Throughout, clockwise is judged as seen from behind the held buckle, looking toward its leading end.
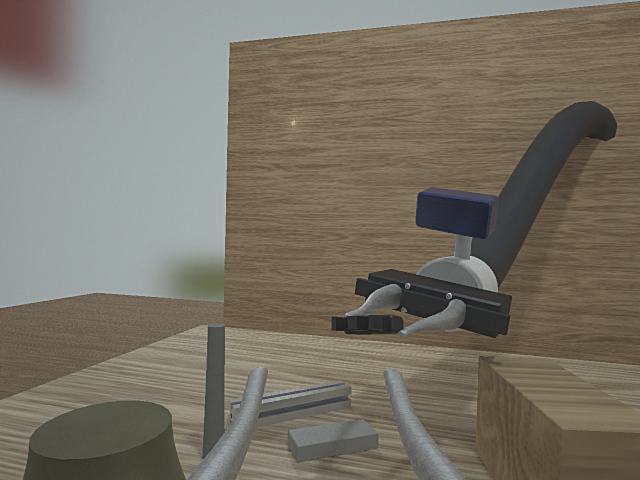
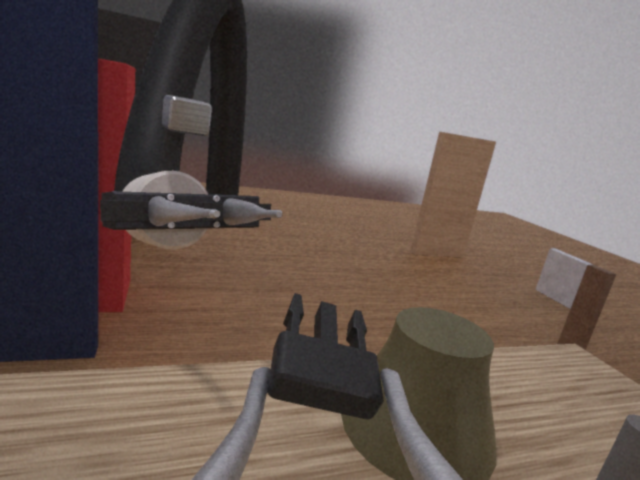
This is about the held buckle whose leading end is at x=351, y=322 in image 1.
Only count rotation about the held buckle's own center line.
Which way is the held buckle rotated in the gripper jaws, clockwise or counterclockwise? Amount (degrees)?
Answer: 17 degrees clockwise
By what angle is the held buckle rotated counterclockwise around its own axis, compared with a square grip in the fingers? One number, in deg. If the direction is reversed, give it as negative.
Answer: -17
